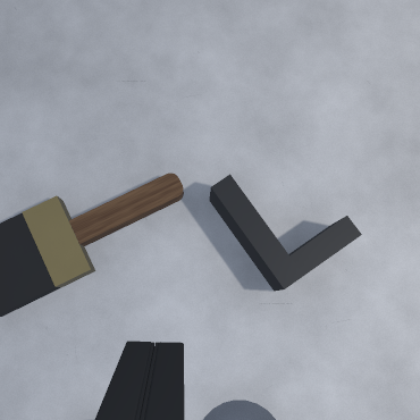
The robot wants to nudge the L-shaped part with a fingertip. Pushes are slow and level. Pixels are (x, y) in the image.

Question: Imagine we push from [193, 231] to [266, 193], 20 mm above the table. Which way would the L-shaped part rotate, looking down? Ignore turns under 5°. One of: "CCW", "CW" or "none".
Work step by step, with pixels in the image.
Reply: In the image, it goes mostly right.
The center of mass is at [276, 240].
The push's line passes above the center of mass.
Pushing right, above the center of mass, turns it clockwise.
Answer: CW
